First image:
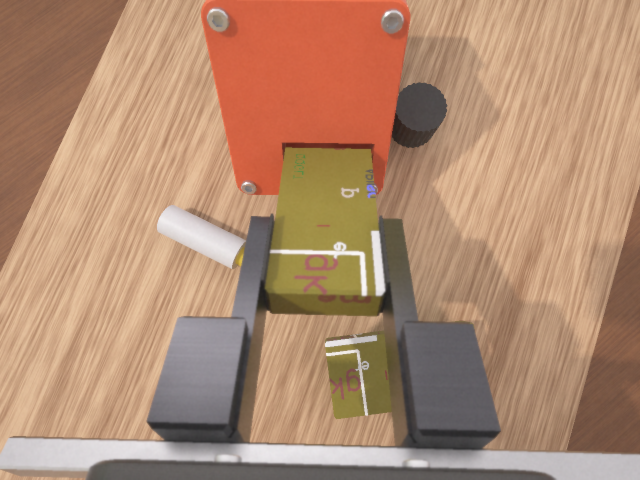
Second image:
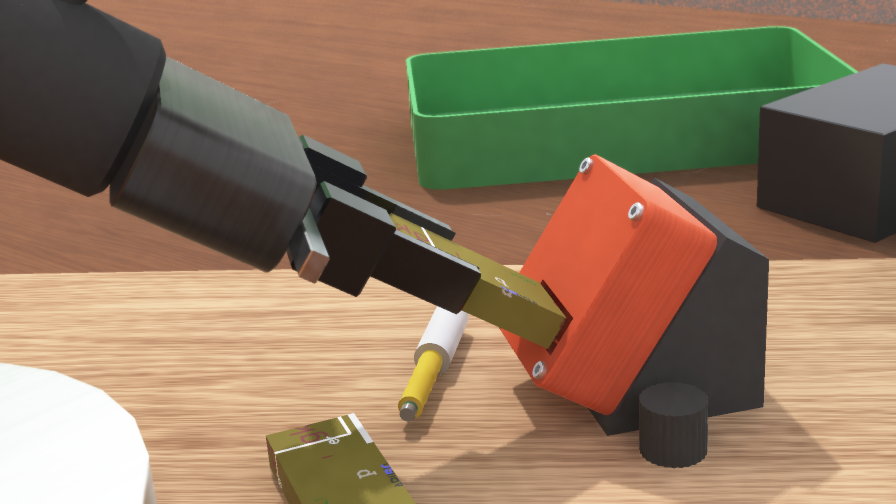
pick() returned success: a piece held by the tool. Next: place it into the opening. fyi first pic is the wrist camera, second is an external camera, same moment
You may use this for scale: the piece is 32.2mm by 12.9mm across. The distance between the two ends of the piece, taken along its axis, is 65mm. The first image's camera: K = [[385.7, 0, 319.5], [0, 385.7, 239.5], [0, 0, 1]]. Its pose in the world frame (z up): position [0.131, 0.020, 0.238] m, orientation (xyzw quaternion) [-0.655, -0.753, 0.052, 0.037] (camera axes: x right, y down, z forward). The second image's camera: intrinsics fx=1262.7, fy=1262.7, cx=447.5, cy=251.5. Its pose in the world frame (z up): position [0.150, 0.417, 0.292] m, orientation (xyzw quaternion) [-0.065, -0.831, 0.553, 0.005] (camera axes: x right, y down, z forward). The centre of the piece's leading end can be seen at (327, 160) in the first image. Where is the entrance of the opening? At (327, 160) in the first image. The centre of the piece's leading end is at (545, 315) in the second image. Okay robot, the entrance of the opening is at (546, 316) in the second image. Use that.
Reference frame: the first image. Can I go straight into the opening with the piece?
Yes. It's lined up and straight, so push it straight in.
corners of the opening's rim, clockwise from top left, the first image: (281, 142), (374, 143), (370, 176), (284, 175)
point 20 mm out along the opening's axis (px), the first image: (327, 194)
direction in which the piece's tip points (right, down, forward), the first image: [0.03, -0.75, 0.66]
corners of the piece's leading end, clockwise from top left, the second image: (540, 286), (566, 320), (550, 346), (525, 311)
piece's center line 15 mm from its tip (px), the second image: (511, 299)
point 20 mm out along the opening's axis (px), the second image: (500, 295)
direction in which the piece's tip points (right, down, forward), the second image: [0.84, 0.39, 0.37]
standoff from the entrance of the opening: 0.5 mm
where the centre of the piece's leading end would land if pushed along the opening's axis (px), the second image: (546, 316)
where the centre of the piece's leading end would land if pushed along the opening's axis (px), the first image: (327, 159)
